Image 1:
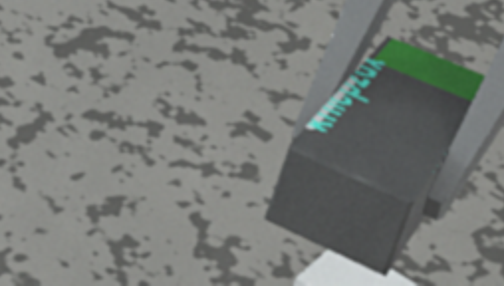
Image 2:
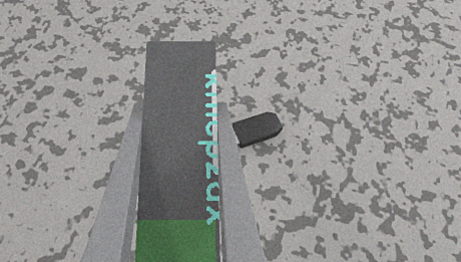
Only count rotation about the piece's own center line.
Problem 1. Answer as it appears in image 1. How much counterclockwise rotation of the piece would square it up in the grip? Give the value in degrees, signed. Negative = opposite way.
0
